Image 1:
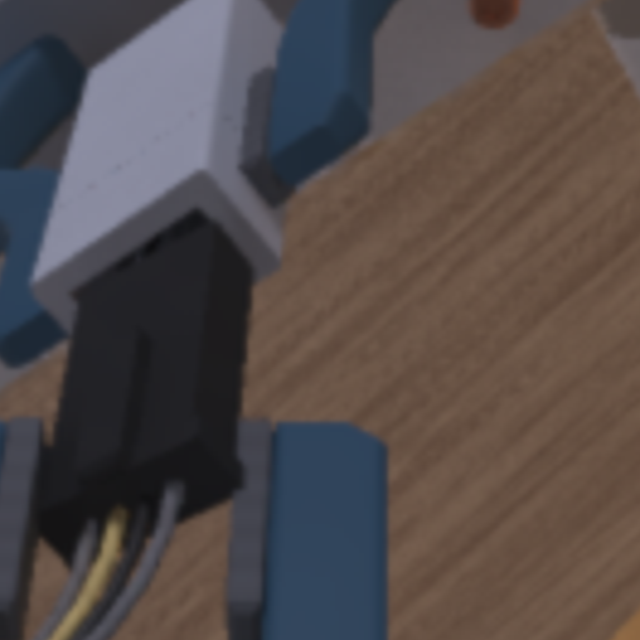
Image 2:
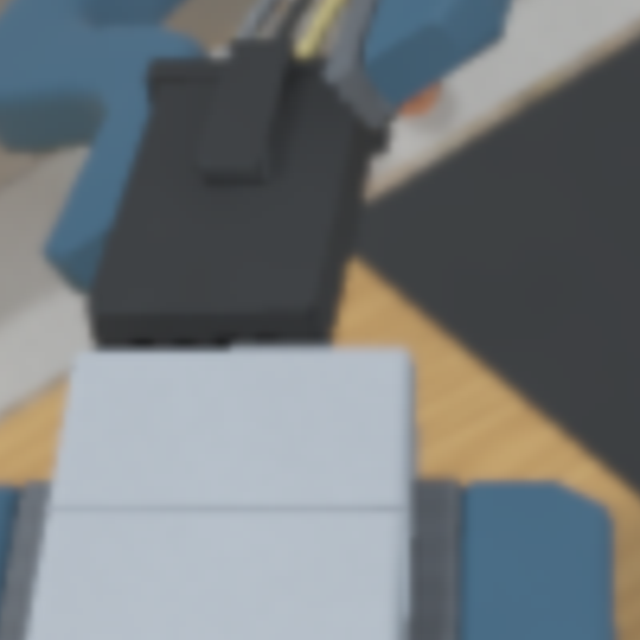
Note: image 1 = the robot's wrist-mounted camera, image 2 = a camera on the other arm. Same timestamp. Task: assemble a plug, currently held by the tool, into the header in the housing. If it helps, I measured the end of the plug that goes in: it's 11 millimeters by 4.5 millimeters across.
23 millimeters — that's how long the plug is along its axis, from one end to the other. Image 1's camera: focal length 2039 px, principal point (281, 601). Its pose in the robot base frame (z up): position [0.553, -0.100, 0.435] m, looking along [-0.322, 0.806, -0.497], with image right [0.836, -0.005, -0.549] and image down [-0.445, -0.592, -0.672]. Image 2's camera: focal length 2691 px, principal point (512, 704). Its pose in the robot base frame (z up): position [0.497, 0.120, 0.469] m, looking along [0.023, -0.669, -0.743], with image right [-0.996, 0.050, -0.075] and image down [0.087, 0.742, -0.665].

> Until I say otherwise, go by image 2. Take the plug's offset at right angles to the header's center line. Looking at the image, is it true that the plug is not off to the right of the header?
Yes
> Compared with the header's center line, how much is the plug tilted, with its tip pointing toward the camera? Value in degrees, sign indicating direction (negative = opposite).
4.1
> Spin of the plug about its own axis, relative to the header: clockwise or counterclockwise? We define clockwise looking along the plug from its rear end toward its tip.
Clockwise
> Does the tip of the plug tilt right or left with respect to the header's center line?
Left
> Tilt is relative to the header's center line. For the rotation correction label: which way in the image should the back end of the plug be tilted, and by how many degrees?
Left, 4.9°
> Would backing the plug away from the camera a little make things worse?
No
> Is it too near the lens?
Yes
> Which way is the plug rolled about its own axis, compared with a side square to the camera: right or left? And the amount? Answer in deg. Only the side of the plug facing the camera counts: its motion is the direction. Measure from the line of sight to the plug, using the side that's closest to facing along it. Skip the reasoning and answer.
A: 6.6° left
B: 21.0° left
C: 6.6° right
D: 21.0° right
B
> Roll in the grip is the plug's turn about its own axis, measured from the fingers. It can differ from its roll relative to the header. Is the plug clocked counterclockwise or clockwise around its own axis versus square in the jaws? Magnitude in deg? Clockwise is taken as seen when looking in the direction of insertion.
Counterclockwise, 31.8°
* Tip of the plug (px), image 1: (167, 277)
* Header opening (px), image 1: (154, 276)
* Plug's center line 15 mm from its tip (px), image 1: (146, 422)
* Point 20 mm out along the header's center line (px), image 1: (125, 438)
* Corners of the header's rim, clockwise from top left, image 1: (68, 293), (198, 205), (243, 259), (113, 344)
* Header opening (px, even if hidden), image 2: (251, 424)
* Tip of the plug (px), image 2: (205, 347)
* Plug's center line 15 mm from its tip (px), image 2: (251, 175)
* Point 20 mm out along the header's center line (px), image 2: (277, 162)
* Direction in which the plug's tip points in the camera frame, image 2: [-0.08, 0.68, -0.72]
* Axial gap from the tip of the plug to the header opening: 4 mm
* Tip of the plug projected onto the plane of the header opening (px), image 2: (197, 407)
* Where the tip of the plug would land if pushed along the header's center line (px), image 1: (172, 247)
